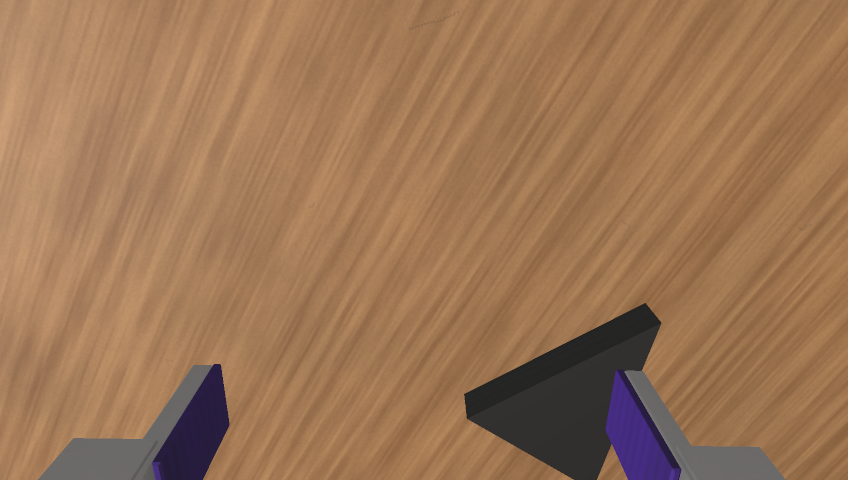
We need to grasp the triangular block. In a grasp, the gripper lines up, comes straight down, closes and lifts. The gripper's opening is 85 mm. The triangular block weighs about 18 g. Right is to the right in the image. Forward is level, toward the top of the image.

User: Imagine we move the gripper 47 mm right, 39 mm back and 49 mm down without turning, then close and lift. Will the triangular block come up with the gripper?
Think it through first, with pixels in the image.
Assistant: Open fingertips: (434, 398) and (689, 401)
Their height above the table: 5 mm
Way in: clear.
The fingers overlap it by 8 mm from their tips.
Width at the pads: 51 mm
Once gripped, the pads press on it about 5° from head-on.
Weight: about 18 g
Center of mass: (567, 401), 7 mm horizontally from the middle of where it's gripped
The pads can hold that.
Answer: Yes.
